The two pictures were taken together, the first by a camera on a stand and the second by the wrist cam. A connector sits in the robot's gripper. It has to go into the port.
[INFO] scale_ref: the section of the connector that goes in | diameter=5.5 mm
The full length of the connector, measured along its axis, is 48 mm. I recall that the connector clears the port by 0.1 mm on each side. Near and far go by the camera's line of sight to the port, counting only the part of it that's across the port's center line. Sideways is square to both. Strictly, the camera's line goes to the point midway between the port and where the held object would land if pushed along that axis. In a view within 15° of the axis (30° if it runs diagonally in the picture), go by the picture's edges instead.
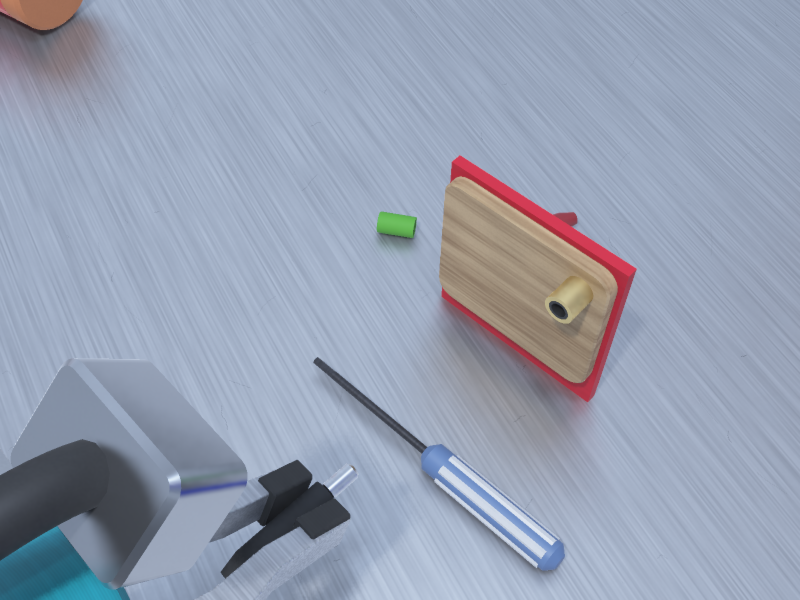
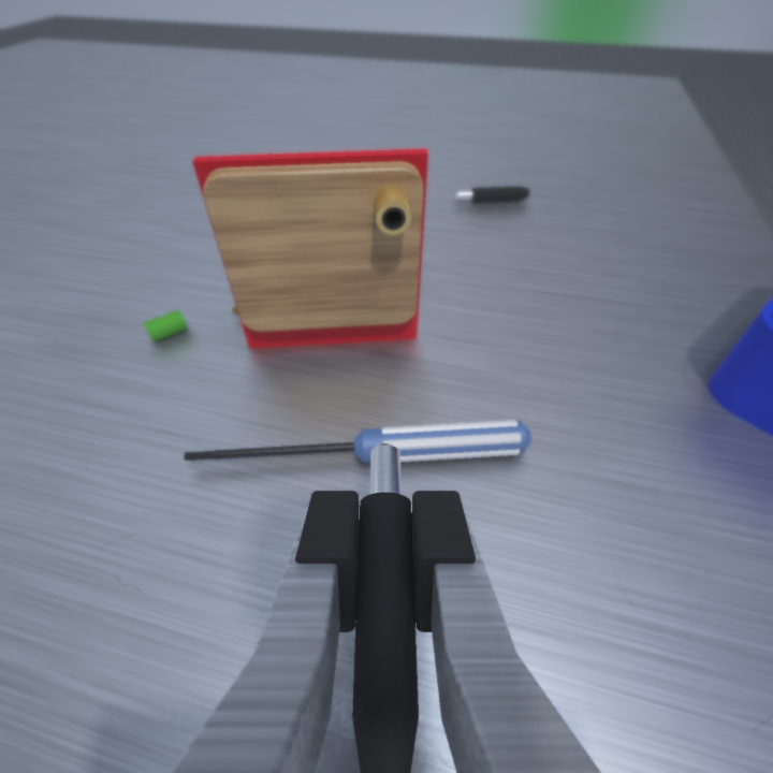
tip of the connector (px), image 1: [354, 468]
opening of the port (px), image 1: [558, 310]
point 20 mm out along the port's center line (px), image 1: [521, 346]
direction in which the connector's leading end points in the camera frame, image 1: [0.73, -0.59, 0.34]
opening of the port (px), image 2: [393, 218]
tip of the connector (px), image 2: [385, 448]
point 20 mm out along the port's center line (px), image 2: [400, 251]
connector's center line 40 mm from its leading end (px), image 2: [385, 704]
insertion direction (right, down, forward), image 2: [-0.08, -0.73, 0.68]
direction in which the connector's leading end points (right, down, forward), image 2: [0.00, -0.79, 0.61]
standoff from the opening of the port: 88.9 mm
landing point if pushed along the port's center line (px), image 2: [363, 220]
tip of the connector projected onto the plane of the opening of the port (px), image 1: [535, 294]

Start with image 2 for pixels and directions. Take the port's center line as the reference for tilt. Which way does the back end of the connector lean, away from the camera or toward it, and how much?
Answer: Away from the camera, 4 degrees.

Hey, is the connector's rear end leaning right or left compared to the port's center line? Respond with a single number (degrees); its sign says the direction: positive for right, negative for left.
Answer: -5

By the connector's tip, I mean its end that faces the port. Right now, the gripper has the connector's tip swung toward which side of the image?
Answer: Right

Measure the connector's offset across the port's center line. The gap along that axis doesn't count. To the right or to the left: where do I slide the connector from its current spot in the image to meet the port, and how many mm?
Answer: To the right, 9.8 mm

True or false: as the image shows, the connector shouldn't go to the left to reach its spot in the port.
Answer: True

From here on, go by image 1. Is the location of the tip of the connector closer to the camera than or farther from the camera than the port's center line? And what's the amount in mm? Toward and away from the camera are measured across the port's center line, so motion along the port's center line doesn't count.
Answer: farther, 3.5 mm

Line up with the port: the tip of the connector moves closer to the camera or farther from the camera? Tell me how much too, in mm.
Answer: closer, 3.5 mm
